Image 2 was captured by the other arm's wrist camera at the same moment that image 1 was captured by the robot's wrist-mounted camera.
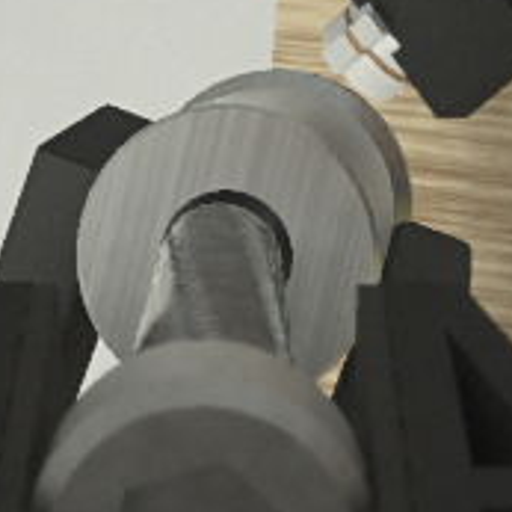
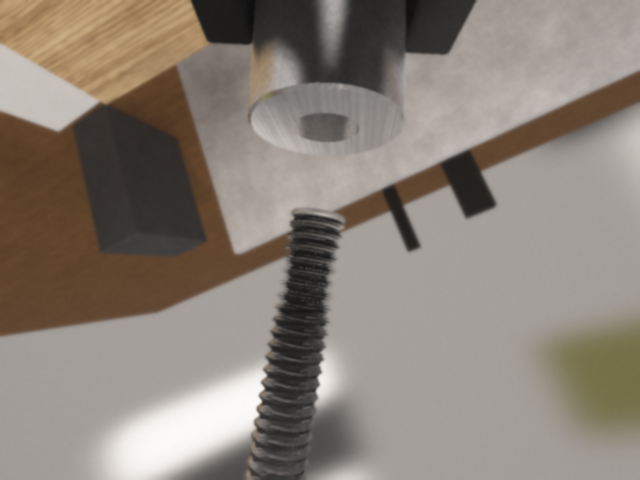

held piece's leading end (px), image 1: (220, 261)
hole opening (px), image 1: (226, 256)
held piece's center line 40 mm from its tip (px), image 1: (208, 434)
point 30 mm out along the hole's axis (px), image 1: (161, 324)
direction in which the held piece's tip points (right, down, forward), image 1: [0.00, -0.03, 1.00]
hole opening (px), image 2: (325, 129)
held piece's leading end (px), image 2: (318, 214)
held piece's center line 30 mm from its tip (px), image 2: (281, 438)
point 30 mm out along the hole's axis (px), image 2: (317, 348)
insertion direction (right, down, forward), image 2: [0.04, -0.99, 0.12]
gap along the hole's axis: 12.0 mm
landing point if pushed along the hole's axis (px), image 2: (321, 133)
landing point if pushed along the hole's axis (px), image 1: (240, 240)

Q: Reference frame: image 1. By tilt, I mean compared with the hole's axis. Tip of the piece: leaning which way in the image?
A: Left

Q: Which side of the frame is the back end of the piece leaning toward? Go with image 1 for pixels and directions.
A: Right

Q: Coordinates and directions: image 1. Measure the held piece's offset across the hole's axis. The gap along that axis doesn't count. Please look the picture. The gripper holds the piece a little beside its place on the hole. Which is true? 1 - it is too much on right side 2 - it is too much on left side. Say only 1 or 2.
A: 1

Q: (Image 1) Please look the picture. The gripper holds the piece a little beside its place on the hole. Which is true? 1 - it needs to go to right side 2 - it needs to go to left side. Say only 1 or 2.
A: 2

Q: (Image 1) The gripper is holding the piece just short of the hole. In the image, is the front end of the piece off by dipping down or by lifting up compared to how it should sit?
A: up

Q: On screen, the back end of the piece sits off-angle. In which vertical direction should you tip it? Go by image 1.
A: Up

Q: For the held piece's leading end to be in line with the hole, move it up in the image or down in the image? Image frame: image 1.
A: down
